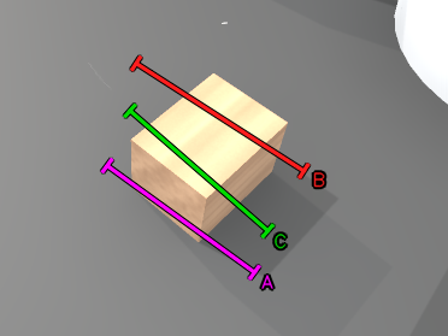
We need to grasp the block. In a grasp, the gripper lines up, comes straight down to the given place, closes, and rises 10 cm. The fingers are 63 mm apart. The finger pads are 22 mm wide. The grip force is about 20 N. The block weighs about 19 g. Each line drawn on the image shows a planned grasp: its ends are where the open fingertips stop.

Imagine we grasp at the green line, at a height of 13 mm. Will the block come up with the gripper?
Yes
